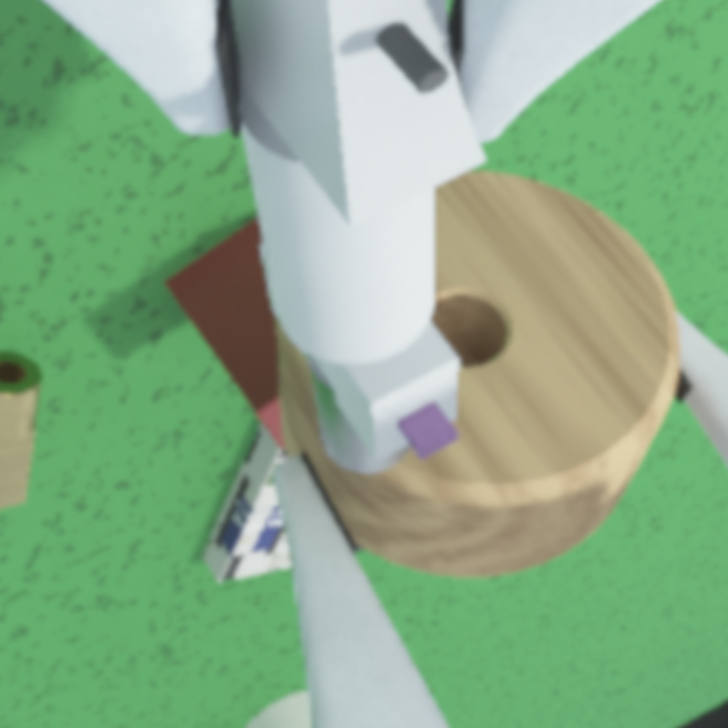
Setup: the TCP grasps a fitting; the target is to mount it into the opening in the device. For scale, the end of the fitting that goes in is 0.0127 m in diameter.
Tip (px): (368, 433)
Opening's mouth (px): (464, 327)
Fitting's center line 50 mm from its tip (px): (344, 185)
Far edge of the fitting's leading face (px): (374, 395)
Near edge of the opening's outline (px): (459, 363)
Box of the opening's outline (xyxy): [421, 292, 508, 363]
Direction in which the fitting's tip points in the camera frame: [0.08, 0.49, 0.87]
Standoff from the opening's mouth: 9.3 mm
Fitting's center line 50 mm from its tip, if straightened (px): (389, 184)
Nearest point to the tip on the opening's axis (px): (471, 291)
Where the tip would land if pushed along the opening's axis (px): (365, 465)
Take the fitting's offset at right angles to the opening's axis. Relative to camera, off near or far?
Near
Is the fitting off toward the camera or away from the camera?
toward the camera
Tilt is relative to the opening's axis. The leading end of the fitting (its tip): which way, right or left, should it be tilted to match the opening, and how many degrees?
Left, 5°
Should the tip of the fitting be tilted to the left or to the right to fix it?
The tip should be tilted to the left.
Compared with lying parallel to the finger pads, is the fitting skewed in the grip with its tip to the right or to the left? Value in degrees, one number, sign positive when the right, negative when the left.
+5
